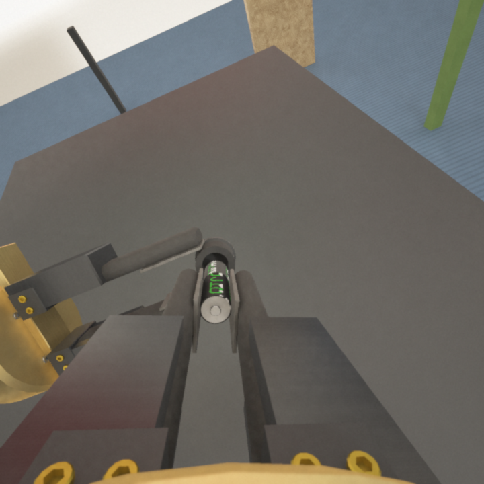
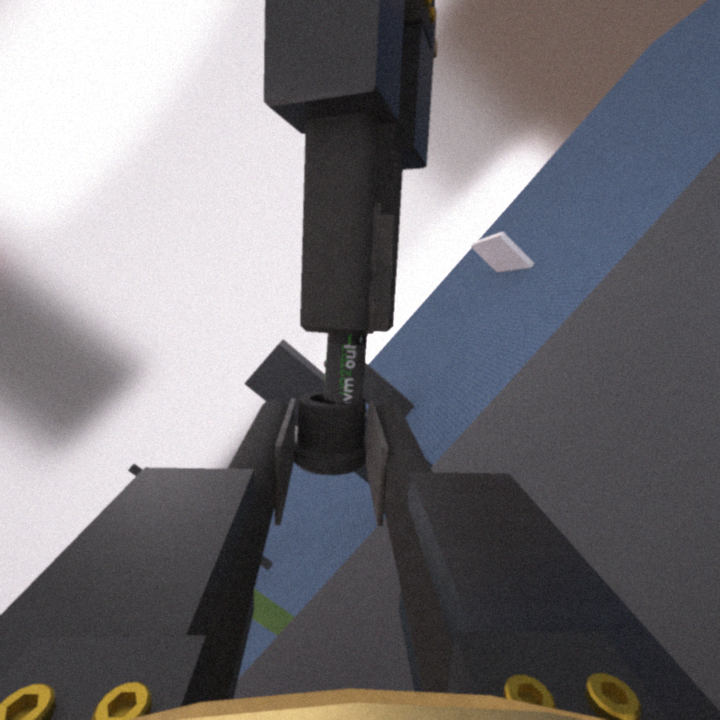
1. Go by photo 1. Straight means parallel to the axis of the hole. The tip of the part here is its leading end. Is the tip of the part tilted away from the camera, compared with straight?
No
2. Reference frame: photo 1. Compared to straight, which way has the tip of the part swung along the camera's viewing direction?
Toward the camera
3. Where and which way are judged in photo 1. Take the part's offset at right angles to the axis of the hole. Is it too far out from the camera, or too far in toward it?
Too far out from the camera, 4 mm.
